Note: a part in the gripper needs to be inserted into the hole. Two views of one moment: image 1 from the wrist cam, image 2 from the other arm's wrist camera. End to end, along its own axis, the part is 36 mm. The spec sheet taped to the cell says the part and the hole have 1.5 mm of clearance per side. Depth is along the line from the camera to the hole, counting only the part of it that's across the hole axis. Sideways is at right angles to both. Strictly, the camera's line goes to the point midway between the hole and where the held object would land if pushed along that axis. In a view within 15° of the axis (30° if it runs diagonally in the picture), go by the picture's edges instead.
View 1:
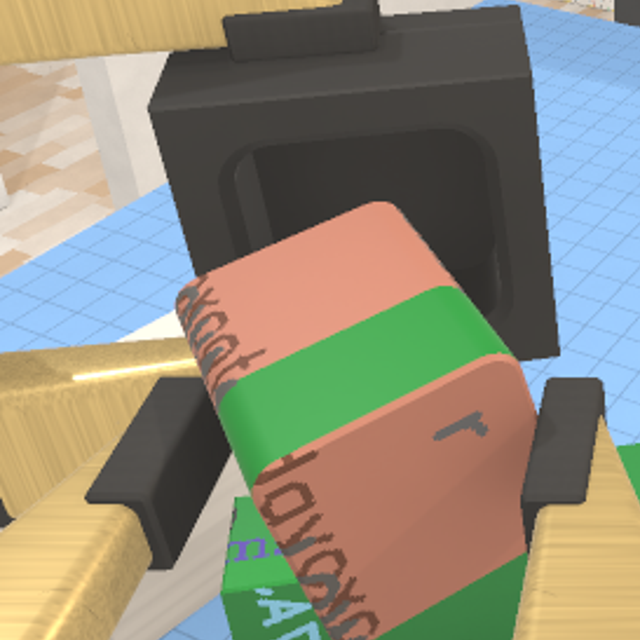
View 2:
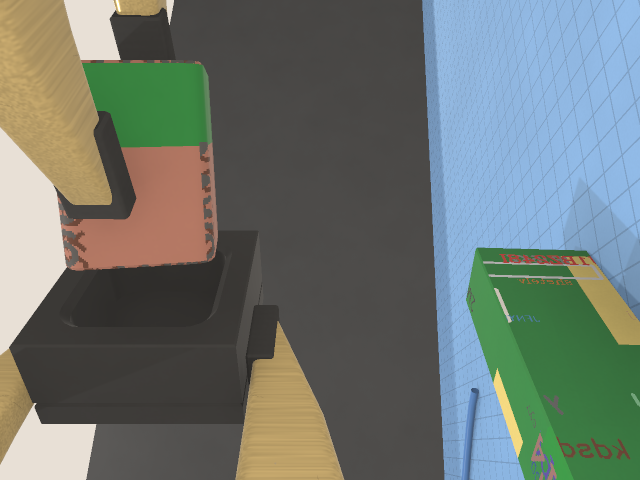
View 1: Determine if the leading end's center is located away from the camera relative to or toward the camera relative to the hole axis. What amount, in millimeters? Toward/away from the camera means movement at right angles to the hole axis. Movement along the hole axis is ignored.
5 mm away

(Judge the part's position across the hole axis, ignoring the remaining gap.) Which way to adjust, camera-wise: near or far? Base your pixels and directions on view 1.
Near.

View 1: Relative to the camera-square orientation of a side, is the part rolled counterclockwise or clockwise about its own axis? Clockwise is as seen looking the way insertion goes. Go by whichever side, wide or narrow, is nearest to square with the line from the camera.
clockwise

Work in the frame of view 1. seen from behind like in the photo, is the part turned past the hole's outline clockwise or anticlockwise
anticlockwise

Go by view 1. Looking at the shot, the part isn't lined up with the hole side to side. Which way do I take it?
Right

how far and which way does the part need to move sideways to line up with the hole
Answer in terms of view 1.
5 mm right

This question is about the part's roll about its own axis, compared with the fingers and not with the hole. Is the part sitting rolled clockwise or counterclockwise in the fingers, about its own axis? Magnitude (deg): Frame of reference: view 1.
10 degrees counterclockwise

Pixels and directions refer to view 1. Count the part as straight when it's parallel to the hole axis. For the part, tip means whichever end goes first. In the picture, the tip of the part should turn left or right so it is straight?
right

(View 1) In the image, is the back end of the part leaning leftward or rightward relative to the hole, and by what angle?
Rightward, 19°

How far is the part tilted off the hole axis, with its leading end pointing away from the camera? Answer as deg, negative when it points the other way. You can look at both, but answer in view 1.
6

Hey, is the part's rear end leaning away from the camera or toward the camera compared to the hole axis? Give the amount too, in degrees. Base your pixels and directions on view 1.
6 degrees toward
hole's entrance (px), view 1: (374, 246)
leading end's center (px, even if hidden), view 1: (322, 326)
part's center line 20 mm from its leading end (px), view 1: (375, 417)
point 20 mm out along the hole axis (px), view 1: (370, 339)
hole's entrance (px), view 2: (152, 278)
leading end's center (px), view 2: (150, 251)
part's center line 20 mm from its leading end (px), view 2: (142, 153)
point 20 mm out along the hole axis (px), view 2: (136, 201)
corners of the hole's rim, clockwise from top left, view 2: (110, 243), (228, 243), (206, 321), (59, 321)
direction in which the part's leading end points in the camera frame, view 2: [0.02, 0.98, 0.21]
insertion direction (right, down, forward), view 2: [0.00, 0.85, 0.53]
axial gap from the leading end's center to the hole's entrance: 12 mm
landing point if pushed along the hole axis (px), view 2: (159, 295)
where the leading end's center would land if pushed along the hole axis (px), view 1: (328, 273)

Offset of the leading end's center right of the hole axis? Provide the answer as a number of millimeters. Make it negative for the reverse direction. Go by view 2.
1

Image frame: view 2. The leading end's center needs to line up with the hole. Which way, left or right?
left

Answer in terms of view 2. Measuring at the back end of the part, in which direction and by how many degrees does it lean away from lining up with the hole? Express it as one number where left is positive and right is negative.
-6°

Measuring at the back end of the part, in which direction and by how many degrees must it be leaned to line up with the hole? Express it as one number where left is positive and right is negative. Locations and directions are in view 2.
+6°
